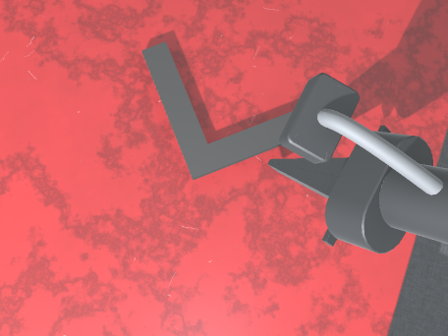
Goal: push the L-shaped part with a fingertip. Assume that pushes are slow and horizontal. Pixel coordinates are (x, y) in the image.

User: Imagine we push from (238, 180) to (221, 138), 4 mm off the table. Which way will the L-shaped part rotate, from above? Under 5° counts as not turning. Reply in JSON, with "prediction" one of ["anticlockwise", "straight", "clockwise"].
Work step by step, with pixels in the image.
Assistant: In the image, it goes mostly up.
The center of mass is at (214, 121).
The push's line passes through the center of mass.
Pushing up, through the center of mass, slides it with almost no turn.
Answer: {"prediction": "straight"}
